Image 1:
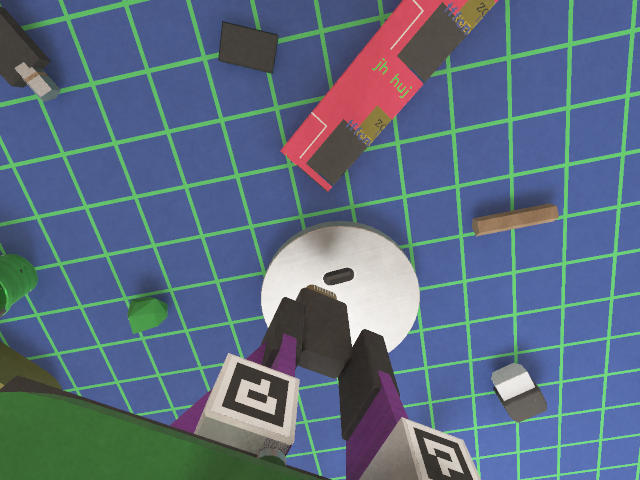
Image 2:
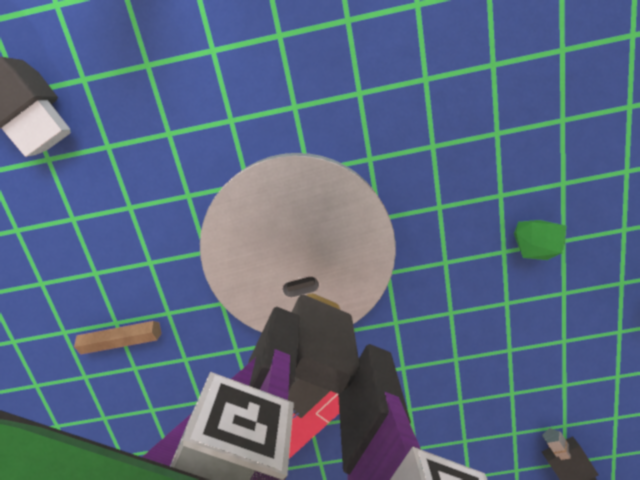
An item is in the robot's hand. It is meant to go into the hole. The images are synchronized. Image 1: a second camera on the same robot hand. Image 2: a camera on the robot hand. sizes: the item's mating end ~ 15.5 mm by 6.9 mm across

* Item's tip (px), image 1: x=320, y=294
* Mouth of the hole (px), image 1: x=338, y=276
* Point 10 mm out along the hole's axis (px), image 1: x=339, y=285
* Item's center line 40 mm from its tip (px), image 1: x=320, y=352
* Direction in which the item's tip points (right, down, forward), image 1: [0.00, -0.36, 0.93]
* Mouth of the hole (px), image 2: x=300, y=286
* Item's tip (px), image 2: x=321, y=305
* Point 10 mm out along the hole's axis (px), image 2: x=299, y=297
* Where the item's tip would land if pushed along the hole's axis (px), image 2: x=321, y=285
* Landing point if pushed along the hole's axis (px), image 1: x=320, y=277
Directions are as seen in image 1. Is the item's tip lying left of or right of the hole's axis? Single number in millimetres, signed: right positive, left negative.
-9.1
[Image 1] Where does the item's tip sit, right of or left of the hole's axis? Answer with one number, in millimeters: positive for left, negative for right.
9.1
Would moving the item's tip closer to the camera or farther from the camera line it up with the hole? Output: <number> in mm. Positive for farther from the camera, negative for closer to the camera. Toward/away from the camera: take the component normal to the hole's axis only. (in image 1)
-0.1
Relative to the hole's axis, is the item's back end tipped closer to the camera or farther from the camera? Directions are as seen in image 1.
Farther
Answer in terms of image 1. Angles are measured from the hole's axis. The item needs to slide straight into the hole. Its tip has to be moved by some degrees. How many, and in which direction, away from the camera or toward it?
2.6 degrees, away from the camera.
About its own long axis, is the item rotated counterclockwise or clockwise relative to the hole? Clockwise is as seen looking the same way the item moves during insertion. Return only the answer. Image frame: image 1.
Clockwise
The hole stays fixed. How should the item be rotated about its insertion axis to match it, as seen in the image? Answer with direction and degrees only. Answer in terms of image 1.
counterclockwise 40.4 degrees
